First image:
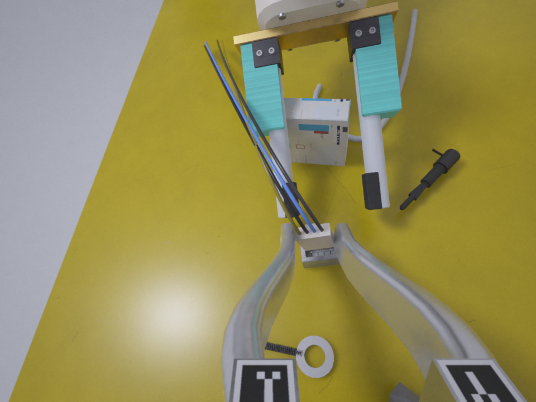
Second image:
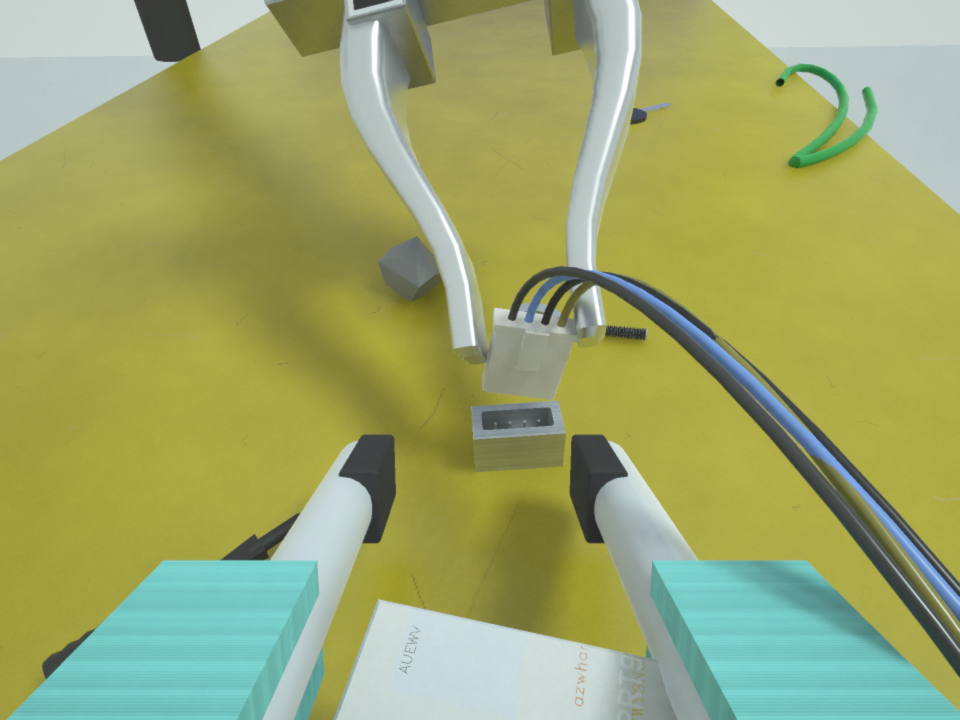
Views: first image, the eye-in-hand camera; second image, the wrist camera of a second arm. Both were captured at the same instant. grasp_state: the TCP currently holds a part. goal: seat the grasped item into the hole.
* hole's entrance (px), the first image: (320, 250)
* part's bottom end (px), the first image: (320, 243)
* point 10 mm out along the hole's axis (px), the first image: (320, 245)
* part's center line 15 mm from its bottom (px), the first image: (314, 236)
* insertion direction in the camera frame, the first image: [0.18, 0.46, 0.87]
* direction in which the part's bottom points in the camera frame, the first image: [0.37, 0.41, 0.83]
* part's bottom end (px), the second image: (517, 388)
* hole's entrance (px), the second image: (517, 418)
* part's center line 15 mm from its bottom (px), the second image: (529, 345)
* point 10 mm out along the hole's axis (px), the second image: (517, 393)
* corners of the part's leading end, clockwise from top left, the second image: (481, 375), (551, 384), (553, 400), (482, 392)
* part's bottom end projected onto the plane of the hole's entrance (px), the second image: (517, 418)
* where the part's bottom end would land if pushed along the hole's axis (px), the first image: (320, 250)
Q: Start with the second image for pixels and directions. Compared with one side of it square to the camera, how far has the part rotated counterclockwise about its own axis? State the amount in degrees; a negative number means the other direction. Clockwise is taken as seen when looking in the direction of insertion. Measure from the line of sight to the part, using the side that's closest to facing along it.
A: 14
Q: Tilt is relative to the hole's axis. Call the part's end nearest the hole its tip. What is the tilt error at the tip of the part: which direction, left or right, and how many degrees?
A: Left, 11°
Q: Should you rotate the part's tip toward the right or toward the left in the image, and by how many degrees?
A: Toward the right, 11°
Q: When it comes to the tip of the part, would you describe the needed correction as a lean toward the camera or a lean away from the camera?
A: Away
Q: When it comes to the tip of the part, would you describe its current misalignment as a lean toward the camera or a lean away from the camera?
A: Toward
